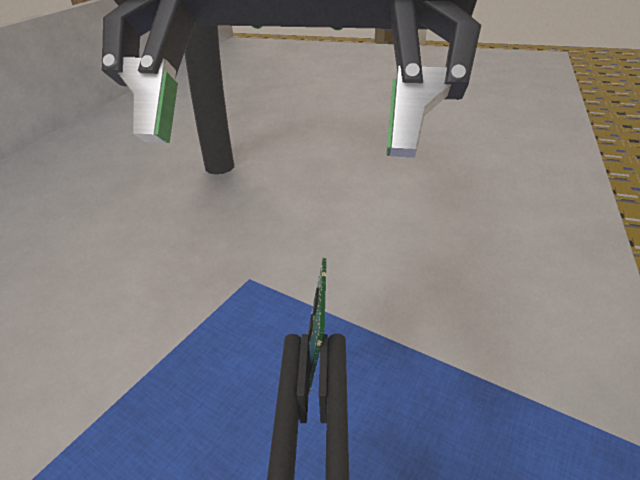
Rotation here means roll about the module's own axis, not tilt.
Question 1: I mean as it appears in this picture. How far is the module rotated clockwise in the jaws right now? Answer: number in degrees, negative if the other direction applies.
+11
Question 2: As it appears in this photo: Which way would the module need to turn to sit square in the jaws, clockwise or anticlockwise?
anticlockwise
